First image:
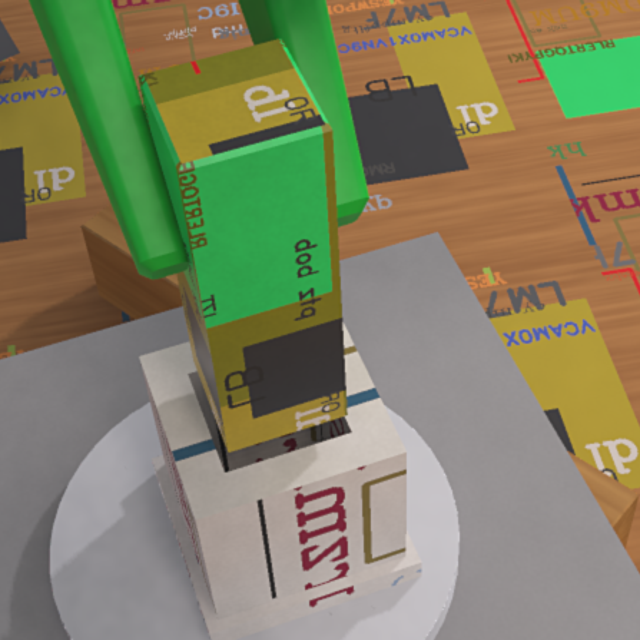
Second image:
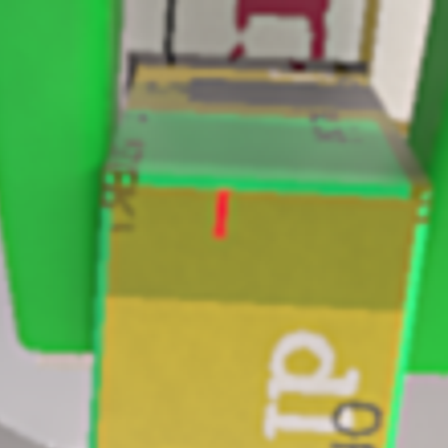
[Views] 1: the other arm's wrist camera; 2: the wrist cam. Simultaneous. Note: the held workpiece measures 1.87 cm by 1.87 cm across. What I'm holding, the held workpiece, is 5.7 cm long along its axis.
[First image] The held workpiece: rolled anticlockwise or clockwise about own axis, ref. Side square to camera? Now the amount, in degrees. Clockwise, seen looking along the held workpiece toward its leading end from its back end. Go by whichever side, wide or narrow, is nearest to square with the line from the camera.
anticlockwise, 12°

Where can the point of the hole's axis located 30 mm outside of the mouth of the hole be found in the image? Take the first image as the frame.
(251, 270)

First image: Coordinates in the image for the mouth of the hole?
(268, 402)

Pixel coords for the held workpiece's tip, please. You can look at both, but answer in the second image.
(240, 191)

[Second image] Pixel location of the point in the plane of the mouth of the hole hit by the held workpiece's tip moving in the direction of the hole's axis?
(240, 185)

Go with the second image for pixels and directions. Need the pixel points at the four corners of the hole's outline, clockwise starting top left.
(127, 50), (369, 61), (338, 312), (111, 300)

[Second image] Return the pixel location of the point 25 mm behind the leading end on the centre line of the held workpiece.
(244, 247)

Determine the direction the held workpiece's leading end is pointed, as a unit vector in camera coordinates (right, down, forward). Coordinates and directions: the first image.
[0.05, 0.64, 0.77]

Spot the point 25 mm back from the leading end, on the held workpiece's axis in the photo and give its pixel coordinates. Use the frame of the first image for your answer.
(255, 279)

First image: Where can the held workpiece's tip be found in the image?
(269, 389)

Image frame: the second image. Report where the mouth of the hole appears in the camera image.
(235, 185)

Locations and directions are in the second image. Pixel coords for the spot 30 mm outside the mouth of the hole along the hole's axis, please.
(239, 251)

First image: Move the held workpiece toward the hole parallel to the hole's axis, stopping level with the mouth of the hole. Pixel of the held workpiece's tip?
(270, 401)

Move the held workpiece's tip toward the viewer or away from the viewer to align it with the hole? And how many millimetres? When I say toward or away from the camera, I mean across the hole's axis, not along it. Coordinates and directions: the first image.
toward, 0.1 mm

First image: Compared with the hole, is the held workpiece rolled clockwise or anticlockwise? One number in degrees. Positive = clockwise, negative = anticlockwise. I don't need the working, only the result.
0

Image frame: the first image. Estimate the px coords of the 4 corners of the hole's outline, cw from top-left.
(187, 373), (308, 337), (352, 432), (224, 472)
